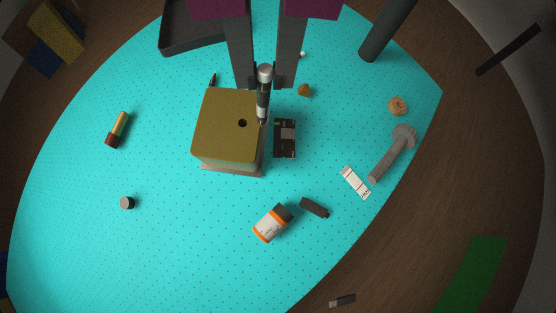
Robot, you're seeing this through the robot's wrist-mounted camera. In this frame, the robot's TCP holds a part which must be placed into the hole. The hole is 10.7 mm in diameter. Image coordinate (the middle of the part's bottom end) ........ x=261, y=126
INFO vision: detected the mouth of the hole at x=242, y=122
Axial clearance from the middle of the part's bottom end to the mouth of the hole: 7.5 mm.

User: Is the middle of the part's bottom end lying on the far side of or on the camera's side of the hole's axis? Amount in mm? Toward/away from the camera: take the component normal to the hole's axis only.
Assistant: camera's side, 10.0 mm
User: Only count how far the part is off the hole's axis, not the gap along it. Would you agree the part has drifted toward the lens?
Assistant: Yes
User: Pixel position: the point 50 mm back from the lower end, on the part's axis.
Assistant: x=262, y=106
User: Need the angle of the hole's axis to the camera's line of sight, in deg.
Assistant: 23°
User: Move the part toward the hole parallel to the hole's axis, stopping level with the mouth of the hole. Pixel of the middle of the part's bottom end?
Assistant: x=261, y=128
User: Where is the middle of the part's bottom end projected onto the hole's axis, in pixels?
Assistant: x=242, y=120
